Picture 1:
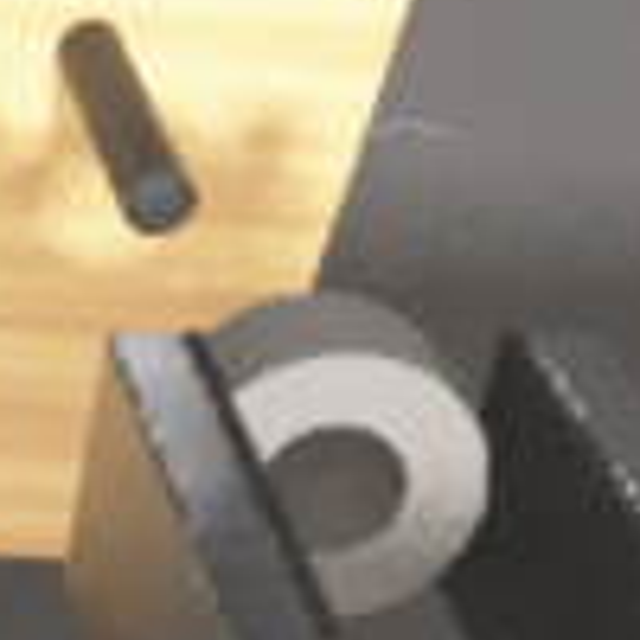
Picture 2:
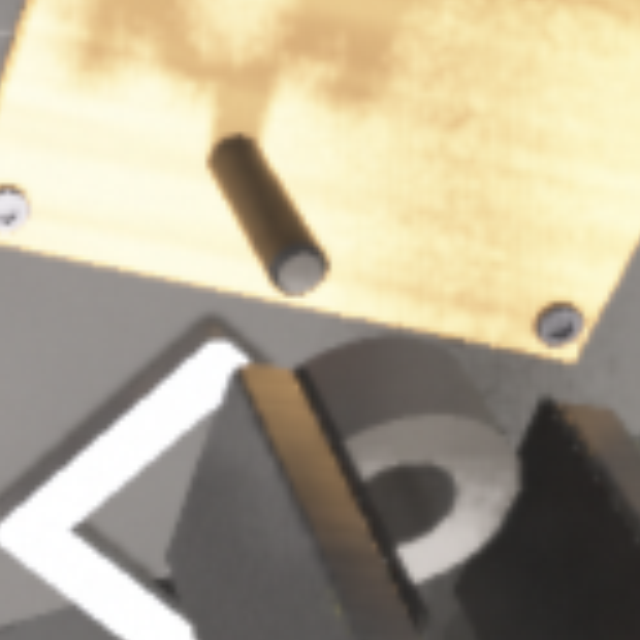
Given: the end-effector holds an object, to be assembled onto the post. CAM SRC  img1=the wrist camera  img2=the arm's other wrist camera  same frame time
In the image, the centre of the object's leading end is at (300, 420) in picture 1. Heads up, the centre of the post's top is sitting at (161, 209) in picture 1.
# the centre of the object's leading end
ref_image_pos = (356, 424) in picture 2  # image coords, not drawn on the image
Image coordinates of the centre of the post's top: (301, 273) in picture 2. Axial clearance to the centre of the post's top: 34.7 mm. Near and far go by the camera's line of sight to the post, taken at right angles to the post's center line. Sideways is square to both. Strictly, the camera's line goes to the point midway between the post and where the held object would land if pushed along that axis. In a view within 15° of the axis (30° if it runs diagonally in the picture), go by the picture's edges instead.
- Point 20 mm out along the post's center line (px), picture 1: (214, 325)
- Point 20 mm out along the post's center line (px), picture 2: (349, 357)
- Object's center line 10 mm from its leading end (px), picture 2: (390, 490)
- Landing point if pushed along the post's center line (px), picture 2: (271, 271)
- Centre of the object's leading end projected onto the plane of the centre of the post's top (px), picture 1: (199, 207)
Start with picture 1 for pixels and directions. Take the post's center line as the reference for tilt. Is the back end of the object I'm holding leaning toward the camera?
Yes.
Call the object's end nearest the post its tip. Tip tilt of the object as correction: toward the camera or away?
As correction, the tip should be tilted 10° toward the camera.
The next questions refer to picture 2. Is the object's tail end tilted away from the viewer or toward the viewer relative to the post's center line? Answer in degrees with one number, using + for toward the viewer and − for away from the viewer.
-10
